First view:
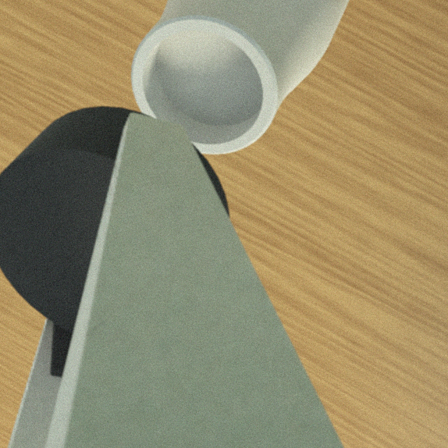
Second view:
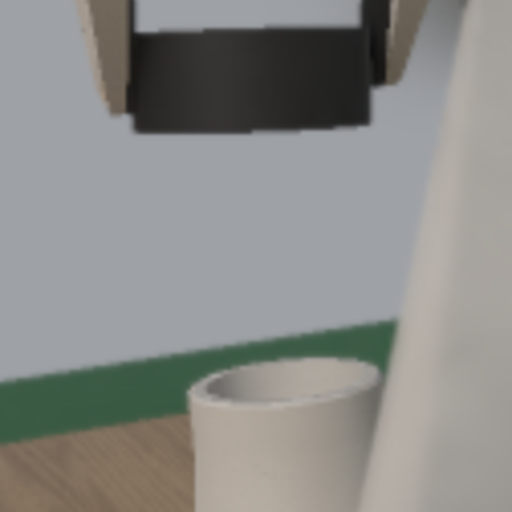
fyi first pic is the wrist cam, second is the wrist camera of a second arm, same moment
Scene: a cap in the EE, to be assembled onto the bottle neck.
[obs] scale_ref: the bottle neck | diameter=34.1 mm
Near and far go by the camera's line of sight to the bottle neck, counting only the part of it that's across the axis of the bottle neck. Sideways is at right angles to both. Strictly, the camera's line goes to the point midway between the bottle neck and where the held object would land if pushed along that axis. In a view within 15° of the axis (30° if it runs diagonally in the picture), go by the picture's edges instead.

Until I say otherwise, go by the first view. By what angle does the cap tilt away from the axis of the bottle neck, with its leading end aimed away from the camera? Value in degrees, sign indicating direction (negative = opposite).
4
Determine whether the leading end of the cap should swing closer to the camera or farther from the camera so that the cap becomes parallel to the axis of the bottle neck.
Closer
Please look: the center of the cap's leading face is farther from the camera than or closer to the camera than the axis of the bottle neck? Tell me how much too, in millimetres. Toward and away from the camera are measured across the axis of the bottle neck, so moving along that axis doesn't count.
Farther, 1.2 mm
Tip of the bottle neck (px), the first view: x=200, y=90
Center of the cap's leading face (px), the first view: x=124, y=205
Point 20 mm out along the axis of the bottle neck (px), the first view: x=170, y=136
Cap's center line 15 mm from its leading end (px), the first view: x=91, y=252
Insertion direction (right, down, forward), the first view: [0.40, -0.60, 0.69]
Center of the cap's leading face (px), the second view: x=252, y=128
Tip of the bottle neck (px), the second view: x=285, y=379
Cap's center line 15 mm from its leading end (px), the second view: x=248, y=35
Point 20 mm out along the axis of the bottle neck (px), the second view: x=273, y=265
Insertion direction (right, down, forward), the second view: [0.09, 0.96, 0.26]
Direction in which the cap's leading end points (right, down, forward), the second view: [0.03, 0.97, 0.23]
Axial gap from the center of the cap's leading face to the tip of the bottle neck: 43.3 mm
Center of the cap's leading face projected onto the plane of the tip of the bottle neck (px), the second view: x=278, y=380
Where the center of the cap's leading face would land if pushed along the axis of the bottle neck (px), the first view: x=198, y=93
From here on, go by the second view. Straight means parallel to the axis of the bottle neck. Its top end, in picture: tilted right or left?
right
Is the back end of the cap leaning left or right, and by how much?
Right, 3°
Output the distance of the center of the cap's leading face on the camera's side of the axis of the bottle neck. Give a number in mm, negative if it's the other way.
0.2
